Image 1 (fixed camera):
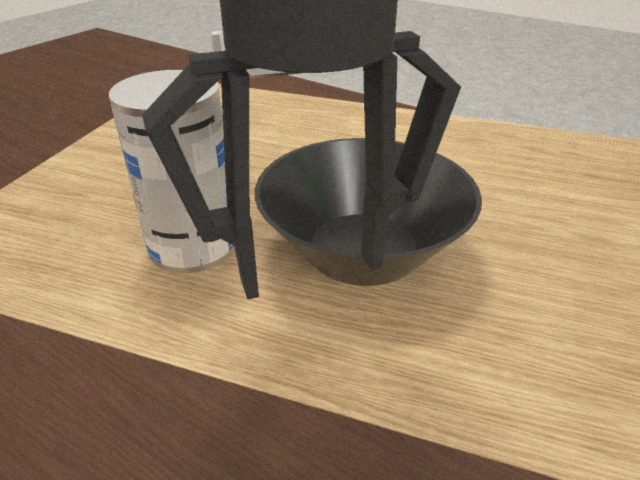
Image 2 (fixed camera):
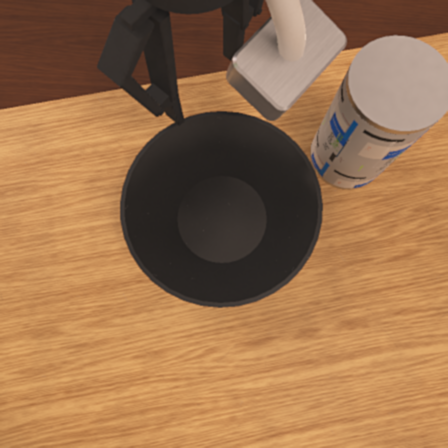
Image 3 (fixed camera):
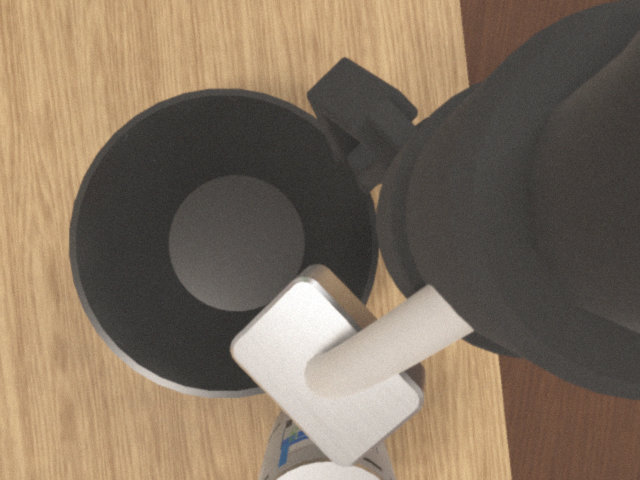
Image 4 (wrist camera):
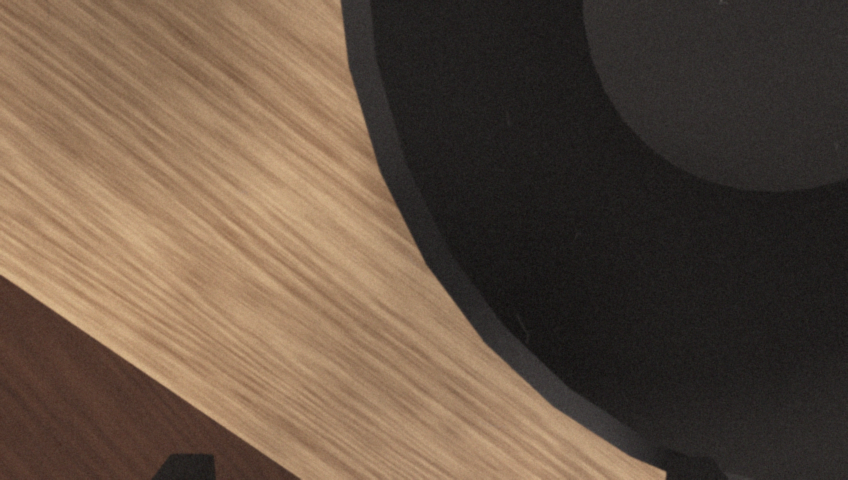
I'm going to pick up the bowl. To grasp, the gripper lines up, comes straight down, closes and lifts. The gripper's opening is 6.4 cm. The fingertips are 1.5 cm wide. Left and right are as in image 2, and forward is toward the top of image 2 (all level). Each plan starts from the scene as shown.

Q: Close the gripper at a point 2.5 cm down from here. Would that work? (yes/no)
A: no

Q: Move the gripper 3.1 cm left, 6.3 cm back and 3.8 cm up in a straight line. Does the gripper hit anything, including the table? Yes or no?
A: No
